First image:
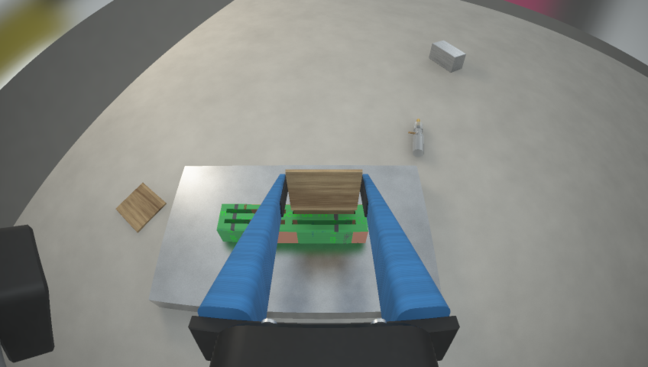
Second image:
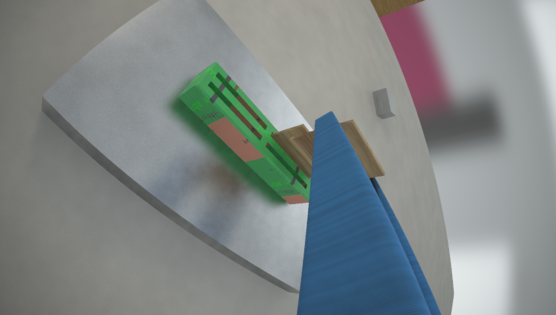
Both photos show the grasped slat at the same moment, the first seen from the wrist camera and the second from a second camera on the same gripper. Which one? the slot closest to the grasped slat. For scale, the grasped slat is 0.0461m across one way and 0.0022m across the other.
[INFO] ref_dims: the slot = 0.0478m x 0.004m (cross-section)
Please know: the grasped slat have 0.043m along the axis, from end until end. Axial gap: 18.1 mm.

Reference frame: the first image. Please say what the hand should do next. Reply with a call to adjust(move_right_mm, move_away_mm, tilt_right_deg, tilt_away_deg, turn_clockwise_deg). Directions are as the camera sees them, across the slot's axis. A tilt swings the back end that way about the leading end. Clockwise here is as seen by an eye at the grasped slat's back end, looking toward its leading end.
adjust(0.0, 0.0, 0, 0, 0)
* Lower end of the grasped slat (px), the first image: (324, 209)
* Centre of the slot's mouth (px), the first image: (324, 222)
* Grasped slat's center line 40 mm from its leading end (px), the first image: (324, 173)
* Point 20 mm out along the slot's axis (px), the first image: (324, 207)
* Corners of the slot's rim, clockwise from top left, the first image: (292, 219), (355, 219), (355, 224), (292, 224)
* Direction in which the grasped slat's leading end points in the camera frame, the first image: [0.00, 0.61, 0.80]
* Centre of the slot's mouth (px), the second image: (288, 167)
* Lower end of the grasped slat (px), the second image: (309, 162)
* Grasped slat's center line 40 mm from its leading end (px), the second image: (366, 150)
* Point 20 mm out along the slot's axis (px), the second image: (312, 162)
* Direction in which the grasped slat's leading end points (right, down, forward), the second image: [-0.74, 0.18, 0.65]
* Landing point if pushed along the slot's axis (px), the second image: (288, 167)
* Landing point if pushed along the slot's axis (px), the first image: (324, 222)
